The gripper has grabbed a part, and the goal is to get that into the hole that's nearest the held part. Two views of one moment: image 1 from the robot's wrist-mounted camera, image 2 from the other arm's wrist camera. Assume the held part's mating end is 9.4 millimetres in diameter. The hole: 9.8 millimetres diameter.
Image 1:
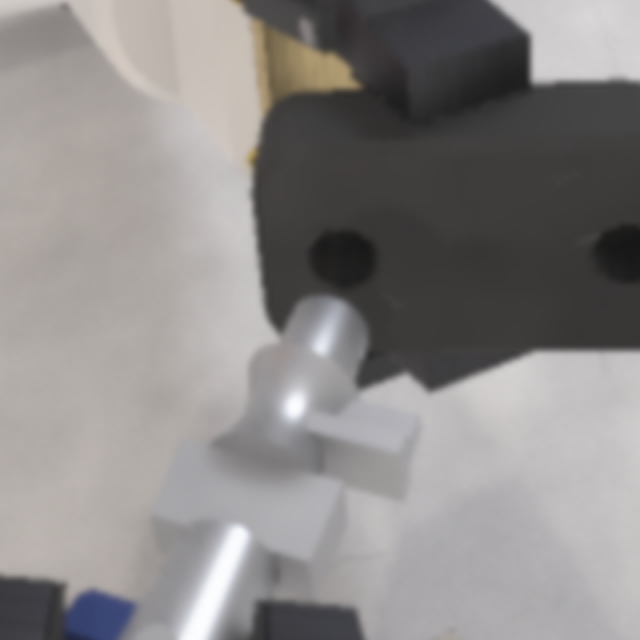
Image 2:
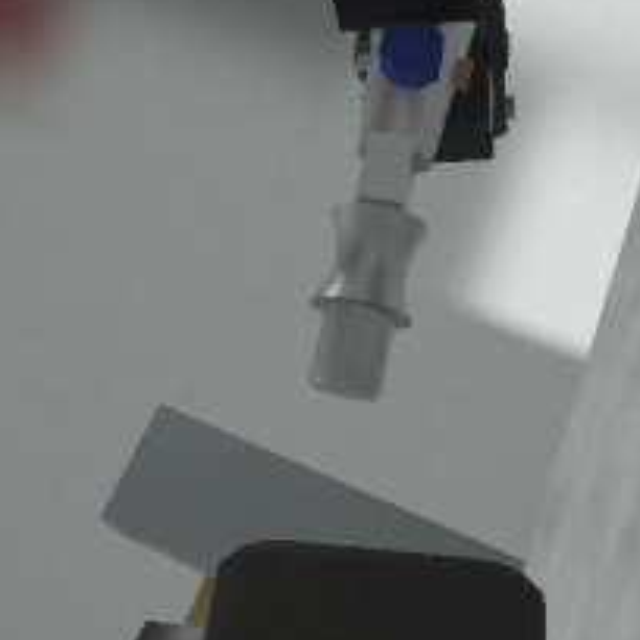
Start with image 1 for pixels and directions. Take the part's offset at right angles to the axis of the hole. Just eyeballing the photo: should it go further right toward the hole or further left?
It should go further right.

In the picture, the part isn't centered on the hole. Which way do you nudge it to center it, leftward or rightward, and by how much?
Rightward, 1 mm

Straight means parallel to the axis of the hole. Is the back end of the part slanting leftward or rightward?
It slants leftward.

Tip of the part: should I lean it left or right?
Left.

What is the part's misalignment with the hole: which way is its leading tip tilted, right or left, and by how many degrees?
Right, 16 degrees

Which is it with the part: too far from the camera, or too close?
Too close to the camera, 7 mm.

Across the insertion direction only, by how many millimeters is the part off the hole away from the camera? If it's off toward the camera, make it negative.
-7 mm

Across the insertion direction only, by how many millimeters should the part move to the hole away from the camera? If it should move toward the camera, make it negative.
+7 mm

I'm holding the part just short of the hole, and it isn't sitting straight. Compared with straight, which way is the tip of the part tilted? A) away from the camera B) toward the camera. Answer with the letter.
B

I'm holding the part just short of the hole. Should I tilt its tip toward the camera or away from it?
Away from the camera.
